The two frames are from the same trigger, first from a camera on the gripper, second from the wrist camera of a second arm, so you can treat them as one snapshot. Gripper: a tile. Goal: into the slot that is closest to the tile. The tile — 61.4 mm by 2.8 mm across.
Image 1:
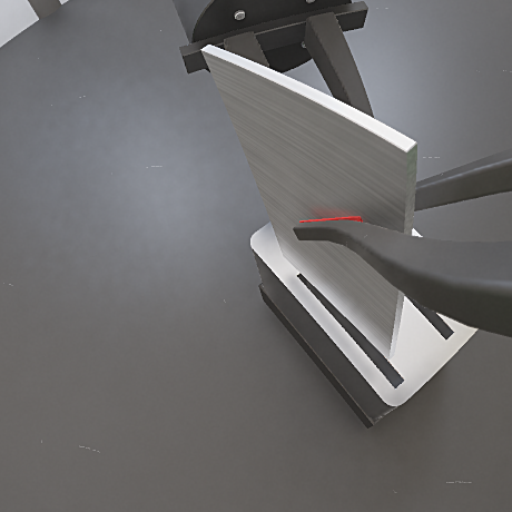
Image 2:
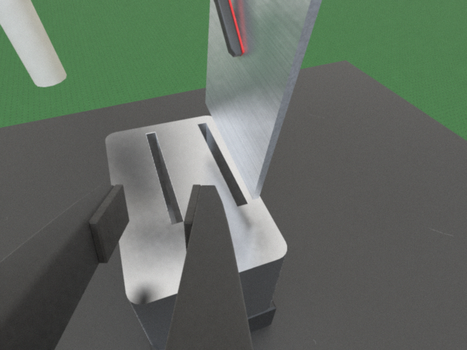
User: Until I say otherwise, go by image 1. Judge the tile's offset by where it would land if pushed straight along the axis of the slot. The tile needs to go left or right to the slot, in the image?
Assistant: Right
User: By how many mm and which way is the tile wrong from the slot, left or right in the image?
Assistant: 7.2 mm left
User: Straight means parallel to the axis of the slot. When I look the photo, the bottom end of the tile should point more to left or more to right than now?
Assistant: left
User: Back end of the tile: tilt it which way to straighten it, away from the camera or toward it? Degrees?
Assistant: Toward the camera, 4°
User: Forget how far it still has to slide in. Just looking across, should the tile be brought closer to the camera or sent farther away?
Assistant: closer
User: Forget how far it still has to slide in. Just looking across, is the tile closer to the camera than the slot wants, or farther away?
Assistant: farther away
